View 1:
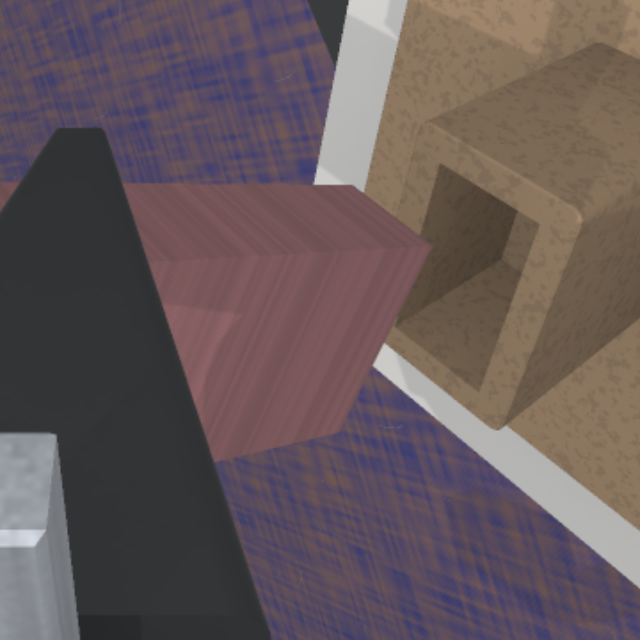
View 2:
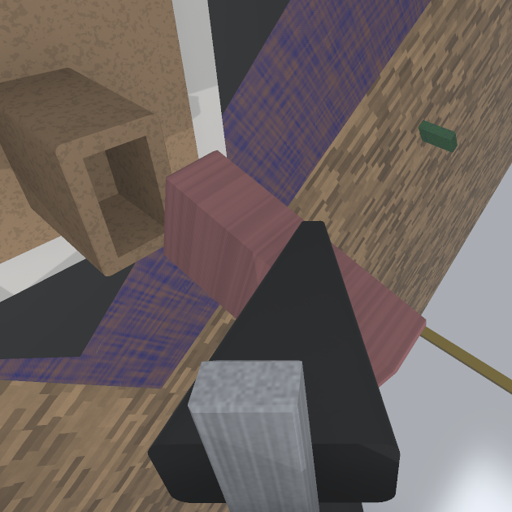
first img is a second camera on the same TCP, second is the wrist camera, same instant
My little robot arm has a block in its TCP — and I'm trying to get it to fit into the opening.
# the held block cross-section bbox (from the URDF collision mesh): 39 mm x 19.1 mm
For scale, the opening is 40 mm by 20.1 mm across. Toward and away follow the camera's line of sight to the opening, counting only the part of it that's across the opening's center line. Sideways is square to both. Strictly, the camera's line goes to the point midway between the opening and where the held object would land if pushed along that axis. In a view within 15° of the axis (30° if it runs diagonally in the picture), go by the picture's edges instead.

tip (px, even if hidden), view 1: [349, 308]
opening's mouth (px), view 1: [460, 280]
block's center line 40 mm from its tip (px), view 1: [175, 328]
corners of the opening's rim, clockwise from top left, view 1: [440, 162], [539, 224], [478, 392], [394, 326]
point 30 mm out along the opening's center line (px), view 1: [346, 352]
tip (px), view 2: [186, 203]
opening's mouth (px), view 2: [131, 199]
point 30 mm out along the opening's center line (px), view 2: [186, 238]
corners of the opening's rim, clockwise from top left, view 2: [82, 158], [145, 135], [169, 230], [118, 257]
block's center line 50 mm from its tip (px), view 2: [303, 302]
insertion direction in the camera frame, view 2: [-0.79, -0.42, 0.46]
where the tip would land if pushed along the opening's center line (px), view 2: [152, 180]
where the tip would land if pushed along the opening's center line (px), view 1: [418, 267]
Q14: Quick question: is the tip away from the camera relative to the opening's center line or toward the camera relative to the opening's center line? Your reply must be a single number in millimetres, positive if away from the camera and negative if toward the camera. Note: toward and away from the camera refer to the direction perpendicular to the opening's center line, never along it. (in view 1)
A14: 7.2
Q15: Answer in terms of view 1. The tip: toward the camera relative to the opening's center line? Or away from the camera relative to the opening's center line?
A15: away
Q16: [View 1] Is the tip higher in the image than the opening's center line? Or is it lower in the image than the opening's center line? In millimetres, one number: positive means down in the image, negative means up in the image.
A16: -5.9
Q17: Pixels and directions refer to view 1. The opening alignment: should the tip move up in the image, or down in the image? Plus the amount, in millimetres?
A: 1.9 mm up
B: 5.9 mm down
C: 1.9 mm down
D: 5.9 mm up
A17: B
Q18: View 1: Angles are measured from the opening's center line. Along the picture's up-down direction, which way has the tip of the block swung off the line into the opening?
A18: Downward
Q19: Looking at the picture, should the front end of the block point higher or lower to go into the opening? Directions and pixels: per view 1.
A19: higher
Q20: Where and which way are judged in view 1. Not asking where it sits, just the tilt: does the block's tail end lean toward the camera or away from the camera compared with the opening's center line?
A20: toward
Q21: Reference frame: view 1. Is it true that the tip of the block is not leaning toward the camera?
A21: Yes
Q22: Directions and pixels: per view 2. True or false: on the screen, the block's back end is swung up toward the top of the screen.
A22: False
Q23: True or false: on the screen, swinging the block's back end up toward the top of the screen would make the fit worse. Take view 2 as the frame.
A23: False
